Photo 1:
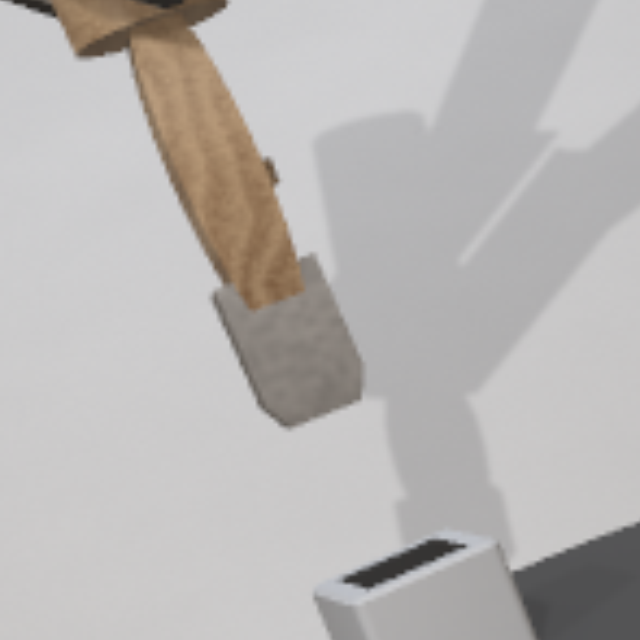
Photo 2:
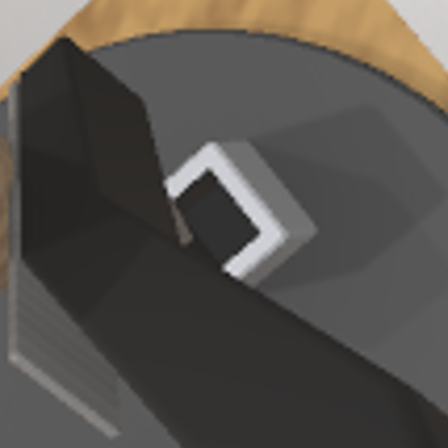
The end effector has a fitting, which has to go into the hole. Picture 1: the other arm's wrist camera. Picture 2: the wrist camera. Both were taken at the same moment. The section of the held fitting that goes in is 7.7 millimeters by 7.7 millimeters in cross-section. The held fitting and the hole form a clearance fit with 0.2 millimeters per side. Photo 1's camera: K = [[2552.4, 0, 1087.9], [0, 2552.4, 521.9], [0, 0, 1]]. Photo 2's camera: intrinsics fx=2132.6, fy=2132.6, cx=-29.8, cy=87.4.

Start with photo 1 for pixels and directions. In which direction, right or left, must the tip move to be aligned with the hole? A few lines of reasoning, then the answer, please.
Tip at (323, 415), hole at (402, 563)
Gap along the axis ≈ 12.9 mm
Pushed straight in, it lands at (386, 570)
Its miss has a component of 17.6 px left
Scale that way ≈ 13.31 px/mm
Offset = 17.6 / 13.31 = 1.3 mm
Answer: Right

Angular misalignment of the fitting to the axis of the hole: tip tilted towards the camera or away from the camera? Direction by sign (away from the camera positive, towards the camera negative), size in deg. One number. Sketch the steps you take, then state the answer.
If it were straight, the fitting would be seen about 83° from end-on
It's seen about 89° from end-on
Its tail end leans 89 - 83 = 6° away from the camera, so its tip points towards the camera
Answer: -6

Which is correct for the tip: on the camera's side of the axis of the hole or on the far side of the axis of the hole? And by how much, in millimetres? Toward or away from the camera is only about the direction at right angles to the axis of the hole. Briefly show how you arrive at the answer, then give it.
Photo 1: tip at (323, 415), hole at (402, 563)
Photo 2: tip at (145, 223), hole at (204, 226)
Let g be the gap along the axis, d the offset away from photo 1's camera, and s the offset to the right in photo 1
s ≈ -1.3 mm
In photo 1 it looks 12.6 mm out along the axis: 0.98 g + 0.19 d = 12.6
In photo 2 it looks 5.4 mm out along the axis: 0.37 g - 0.9 d - 0.25 s = 5.4
Solving: g = 12.9 mm, d = -0.3 mm
Answer: Camera's side, 0.3 mm
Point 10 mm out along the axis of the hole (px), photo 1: (354, 443)
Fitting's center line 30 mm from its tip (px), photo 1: (158, 41)
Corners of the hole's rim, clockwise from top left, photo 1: (339, 579), (433, 538), (466, 546), (370, 588)
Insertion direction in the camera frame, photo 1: [0.30, 0.92, 0.26]
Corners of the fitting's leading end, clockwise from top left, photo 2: (108, 212), (156, 183), (184, 234), (135, 263)
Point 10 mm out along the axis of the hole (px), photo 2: (166, 233)
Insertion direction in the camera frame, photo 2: [0.46, 0.00, 0.89]
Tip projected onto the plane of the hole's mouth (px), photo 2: (196, 216)

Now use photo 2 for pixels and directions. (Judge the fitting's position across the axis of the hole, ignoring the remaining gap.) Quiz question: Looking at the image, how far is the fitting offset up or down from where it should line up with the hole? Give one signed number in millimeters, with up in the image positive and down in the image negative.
+1.2 mm

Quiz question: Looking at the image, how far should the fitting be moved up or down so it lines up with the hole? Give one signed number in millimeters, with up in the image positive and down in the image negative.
-1.2 mm

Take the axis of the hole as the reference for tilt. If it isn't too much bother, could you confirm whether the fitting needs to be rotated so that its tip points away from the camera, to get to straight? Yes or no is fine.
No
